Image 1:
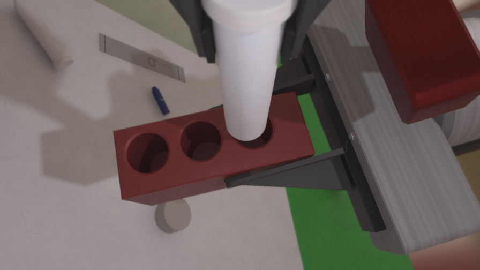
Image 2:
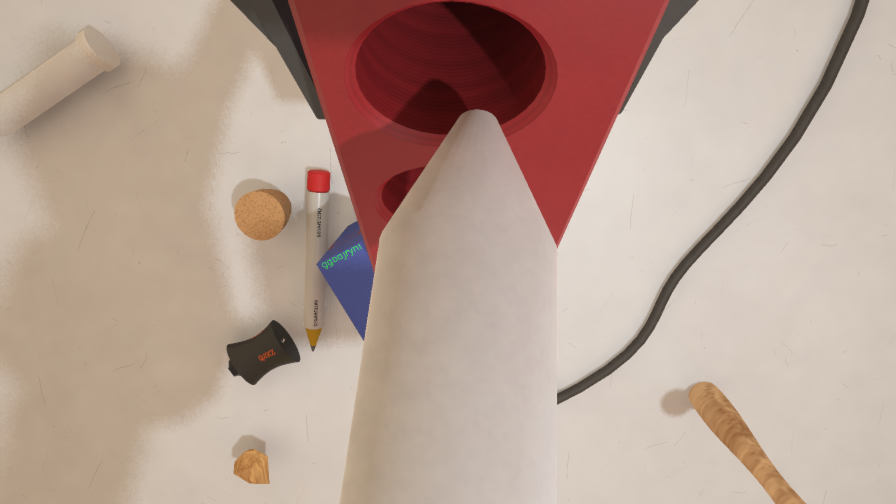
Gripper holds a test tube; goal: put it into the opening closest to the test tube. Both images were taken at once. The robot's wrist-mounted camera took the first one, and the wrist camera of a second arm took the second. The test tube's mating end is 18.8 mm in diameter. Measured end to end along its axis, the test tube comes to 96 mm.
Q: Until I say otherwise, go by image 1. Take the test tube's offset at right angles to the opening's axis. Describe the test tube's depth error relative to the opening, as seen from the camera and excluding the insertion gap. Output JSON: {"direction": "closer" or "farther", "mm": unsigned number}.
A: {"direction": "closer", "mm": 4.7}
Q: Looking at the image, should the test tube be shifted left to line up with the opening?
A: No
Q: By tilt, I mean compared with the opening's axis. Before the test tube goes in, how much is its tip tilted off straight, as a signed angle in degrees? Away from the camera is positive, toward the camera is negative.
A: -4°
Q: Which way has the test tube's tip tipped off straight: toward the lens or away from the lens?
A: Toward the lens, by 4°.
